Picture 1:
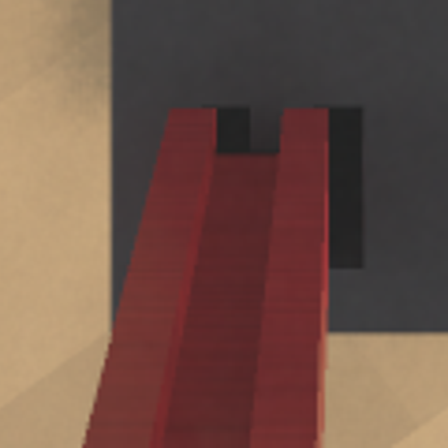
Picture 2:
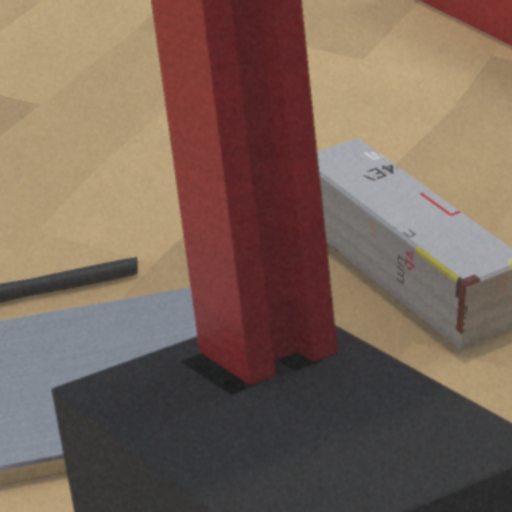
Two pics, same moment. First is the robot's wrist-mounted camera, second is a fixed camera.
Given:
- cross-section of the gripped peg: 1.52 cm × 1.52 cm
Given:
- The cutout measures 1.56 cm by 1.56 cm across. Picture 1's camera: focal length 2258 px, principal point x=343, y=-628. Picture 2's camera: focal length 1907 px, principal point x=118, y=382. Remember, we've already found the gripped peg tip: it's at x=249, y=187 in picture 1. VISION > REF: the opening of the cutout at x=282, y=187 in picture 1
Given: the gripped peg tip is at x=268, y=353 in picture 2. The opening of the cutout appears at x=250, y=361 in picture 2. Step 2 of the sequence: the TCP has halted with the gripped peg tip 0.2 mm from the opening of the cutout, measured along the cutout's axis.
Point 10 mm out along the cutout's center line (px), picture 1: x=279, y=226
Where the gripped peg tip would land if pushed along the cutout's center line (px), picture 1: x=249, y=186
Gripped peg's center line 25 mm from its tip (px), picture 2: x=249, y=198
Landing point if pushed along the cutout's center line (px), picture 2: x=268, y=354
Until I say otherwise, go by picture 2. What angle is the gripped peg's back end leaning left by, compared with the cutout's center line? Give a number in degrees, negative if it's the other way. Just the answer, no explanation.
0
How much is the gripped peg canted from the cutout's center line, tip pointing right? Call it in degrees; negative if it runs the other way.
0
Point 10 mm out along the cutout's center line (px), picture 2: x=241, y=300
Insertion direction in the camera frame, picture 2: [0.15, 0.89, 0.43]
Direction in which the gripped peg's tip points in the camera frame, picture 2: [0.14, 0.89, 0.44]
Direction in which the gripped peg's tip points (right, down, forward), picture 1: [0.01, 0.01, 1.00]
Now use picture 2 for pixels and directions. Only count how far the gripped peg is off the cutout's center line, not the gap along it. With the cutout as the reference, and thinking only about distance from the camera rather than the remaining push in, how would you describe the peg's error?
Further from the camera than the target
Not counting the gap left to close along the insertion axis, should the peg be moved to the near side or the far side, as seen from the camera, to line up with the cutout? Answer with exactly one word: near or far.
near
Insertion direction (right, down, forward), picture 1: [0.00, 0.00, 1.00]
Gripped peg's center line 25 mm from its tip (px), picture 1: x=235, y=290
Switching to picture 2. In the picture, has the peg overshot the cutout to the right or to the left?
It has overshot to the right.
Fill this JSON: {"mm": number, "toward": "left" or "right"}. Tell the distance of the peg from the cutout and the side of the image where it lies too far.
{"mm": 2.8, "toward": "right"}
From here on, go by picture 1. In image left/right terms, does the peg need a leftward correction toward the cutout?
No
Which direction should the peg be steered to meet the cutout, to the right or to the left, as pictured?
It should be steered to the right.
